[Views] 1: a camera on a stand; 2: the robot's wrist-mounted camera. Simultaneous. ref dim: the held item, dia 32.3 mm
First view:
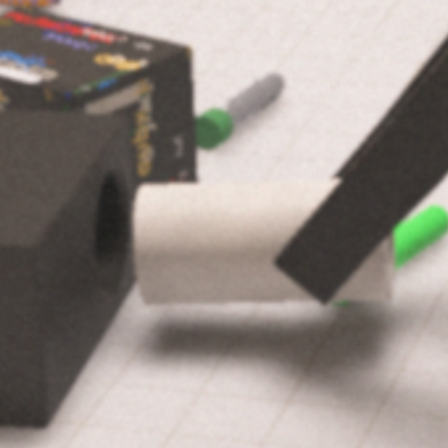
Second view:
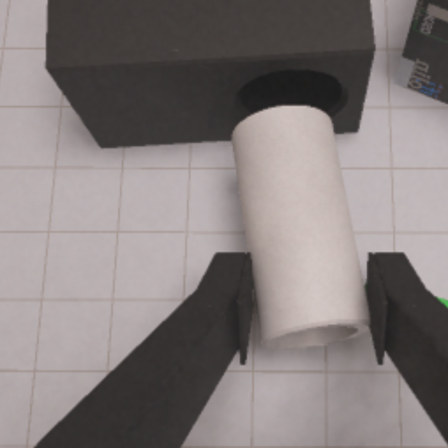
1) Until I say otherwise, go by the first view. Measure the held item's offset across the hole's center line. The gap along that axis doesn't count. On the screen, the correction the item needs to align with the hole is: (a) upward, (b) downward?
(a) upward
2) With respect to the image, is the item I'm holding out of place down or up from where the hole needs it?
down
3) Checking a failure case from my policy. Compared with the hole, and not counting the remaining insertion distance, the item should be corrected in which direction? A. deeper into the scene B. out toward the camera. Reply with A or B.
A
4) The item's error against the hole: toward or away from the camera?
Toward
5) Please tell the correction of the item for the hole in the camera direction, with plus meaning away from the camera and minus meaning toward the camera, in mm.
+2.6 mm
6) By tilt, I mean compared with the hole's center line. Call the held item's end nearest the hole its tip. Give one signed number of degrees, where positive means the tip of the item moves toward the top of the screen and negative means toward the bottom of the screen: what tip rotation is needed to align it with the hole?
5
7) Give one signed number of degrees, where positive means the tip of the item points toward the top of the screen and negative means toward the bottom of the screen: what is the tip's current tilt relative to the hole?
-5
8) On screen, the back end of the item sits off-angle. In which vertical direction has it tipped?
Up
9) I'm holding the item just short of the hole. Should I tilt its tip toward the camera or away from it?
Away from the camera.
